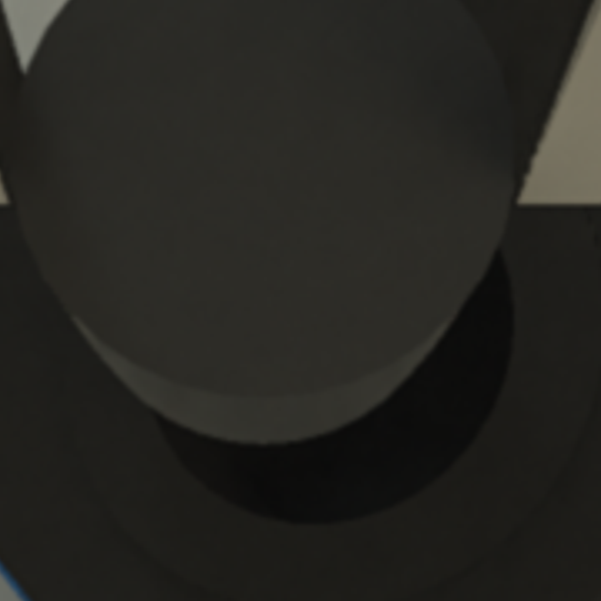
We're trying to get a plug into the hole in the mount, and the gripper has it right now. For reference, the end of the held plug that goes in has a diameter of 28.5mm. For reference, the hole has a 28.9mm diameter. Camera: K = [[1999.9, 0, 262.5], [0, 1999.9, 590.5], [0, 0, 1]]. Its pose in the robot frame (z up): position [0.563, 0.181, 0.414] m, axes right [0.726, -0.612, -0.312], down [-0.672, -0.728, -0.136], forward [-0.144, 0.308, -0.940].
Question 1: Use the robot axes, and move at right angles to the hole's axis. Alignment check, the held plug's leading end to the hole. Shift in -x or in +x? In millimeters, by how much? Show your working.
Move right ≈ 1.7 mm, along [0.76, -0.64, 0.00]
Move down in the image ≈ 2.9 mm, along [-0.64, -0.76, 0.00]
x: 1.7 × 0.76 + 2.9 × -0.64 = -0.6 mm
Answer: -x, 0.6 mm

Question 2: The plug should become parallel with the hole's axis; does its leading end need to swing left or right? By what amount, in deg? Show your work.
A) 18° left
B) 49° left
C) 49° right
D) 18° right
Leading end at (263, 262)
20 mm back along its center line: (263, 164)
If it were straight, that would be at (161, 167)
The difference has a component of 97.1 px right
At about 15.55 px/mm, that's 97.1 / 15.55 = 6.2 mm
Its back end leans asin(6.2 / 20) = 18° that way, so its leading end points left
Answer: D

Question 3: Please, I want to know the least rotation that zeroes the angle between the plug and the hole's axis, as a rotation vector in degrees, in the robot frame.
[-12, -14, 0]

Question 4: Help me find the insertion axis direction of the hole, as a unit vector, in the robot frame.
[0.00, 0.00, -1.00]

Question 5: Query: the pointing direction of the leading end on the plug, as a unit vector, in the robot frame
[-0.23, 0.21, -0.95]

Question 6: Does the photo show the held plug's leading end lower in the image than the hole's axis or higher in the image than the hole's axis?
higher

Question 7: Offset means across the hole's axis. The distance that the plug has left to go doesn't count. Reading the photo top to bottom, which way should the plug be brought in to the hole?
Toward the bottom

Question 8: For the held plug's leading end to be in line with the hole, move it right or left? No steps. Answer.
right

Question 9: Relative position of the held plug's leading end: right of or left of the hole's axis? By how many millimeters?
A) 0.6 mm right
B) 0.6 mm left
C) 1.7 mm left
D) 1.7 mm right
C

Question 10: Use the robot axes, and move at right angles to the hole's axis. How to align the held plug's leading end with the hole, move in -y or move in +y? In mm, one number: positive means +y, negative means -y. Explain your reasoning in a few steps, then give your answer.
Move right ≈ 1.7 mm, along [0.76, -0.64, 0.00]
Move down in the image ≈ 2.9 mm, along [-0.64, -0.76, 0.00]
y: 1.7 × -0.64 + 2.9 × -0.76 = -3.3 mm
Answer: -3.3

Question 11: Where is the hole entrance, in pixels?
(322, 333)

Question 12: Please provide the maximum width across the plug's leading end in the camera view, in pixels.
369 px

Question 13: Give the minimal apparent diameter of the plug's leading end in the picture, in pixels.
355 px

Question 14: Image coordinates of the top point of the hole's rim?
(322, 147)

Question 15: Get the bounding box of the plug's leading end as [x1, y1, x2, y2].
[78, 85, 447, 442]

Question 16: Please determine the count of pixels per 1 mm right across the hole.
12.9

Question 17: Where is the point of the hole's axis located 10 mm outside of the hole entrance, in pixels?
(282, 296)

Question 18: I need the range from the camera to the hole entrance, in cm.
15.0 cm

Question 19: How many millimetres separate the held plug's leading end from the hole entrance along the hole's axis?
9.1 mm

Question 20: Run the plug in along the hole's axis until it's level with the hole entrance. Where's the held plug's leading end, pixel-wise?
(300, 297)
